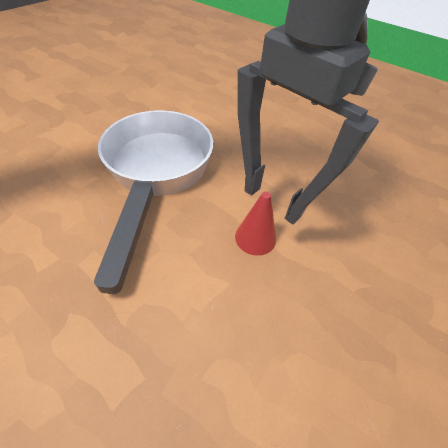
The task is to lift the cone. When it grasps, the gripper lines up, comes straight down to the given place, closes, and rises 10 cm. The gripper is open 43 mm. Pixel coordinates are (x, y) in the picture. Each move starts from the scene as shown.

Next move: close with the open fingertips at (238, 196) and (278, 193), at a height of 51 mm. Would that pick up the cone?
No.

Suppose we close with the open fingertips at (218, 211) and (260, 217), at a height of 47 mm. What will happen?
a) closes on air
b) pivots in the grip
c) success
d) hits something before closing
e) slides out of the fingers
d

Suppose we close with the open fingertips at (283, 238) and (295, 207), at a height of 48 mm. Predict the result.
The fingers miss it, and close on air.

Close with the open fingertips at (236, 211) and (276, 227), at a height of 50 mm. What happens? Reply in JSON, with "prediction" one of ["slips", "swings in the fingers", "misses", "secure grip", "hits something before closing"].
{"prediction": "slips"}

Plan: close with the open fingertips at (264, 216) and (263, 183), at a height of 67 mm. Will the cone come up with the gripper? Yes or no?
Yes

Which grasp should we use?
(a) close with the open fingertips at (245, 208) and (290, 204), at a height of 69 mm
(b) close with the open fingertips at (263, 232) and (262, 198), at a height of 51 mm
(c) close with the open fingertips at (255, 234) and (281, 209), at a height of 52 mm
(b)
